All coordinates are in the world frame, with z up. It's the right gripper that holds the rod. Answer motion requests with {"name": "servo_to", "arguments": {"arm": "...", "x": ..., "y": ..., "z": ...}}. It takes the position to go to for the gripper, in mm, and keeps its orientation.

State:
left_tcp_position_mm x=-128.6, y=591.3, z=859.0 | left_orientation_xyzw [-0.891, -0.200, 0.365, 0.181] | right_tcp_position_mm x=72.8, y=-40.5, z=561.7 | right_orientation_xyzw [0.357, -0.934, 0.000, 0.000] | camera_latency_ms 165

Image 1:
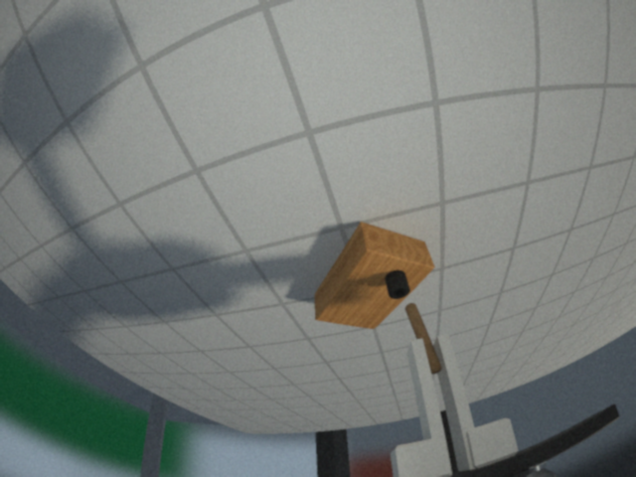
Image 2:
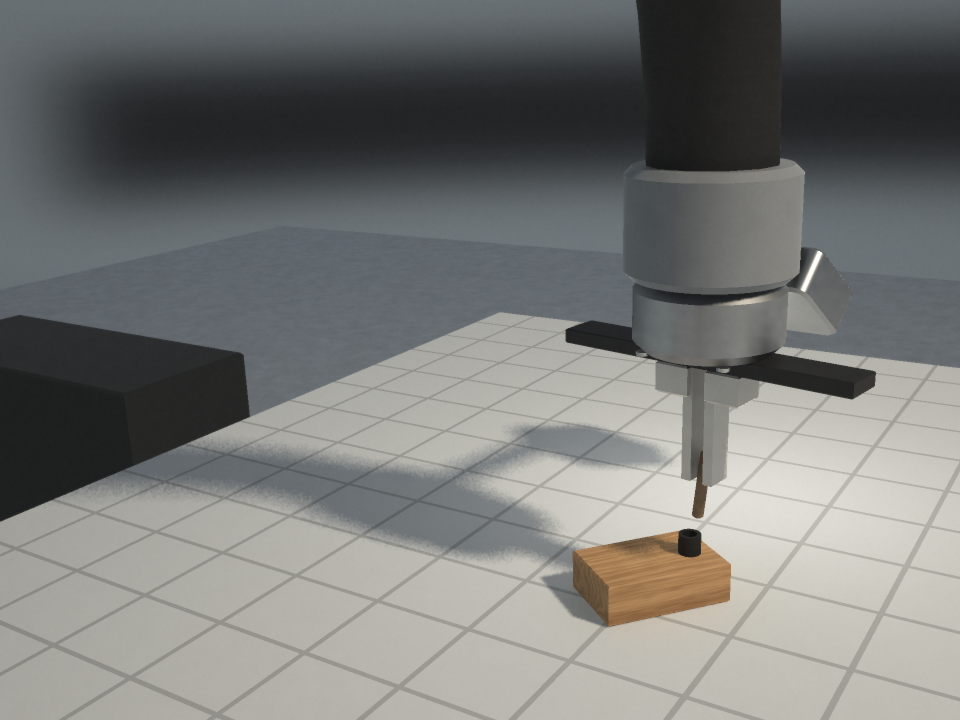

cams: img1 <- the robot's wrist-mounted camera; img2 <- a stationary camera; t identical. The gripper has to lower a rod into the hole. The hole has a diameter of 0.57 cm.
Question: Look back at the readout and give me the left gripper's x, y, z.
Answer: x=-128.6, y=591.3, z=859.0

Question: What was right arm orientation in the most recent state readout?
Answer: [0.357, -0.934, 0.000, 0.000]
